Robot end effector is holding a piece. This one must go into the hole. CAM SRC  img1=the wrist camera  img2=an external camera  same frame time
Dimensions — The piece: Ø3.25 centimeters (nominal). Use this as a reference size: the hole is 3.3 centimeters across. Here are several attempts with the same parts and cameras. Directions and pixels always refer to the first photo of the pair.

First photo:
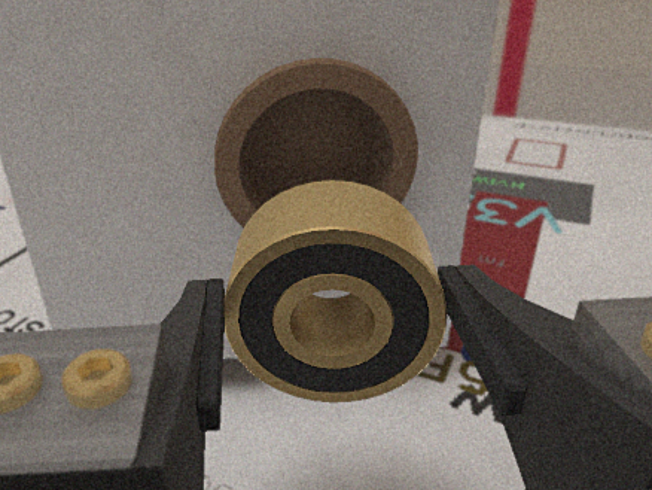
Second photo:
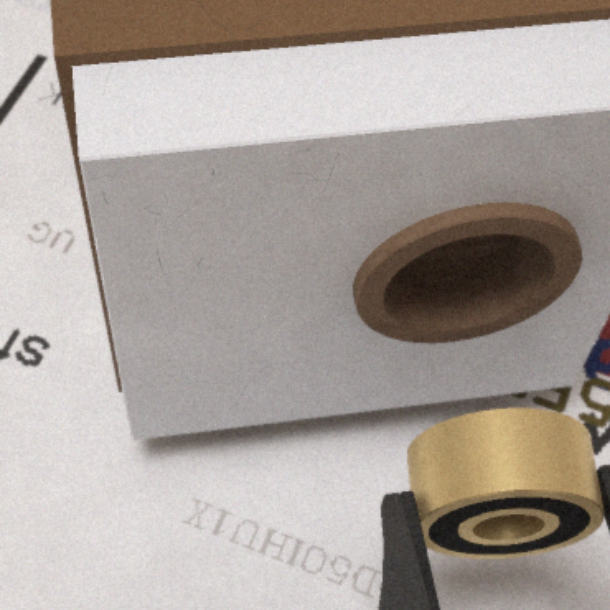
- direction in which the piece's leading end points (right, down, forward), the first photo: [0.10, -0.50, 0.86]

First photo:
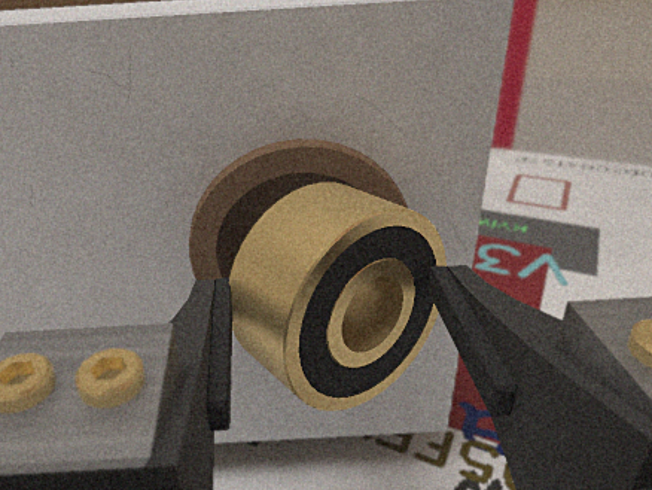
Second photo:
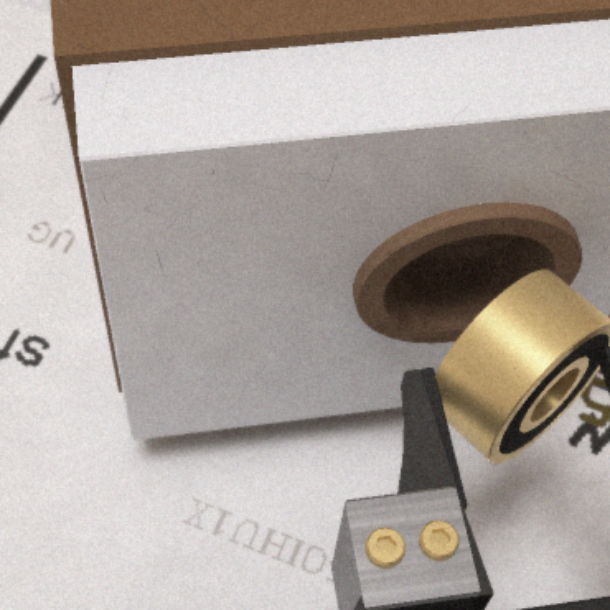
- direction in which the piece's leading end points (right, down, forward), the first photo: [-0.55, -0.32, 0.77]
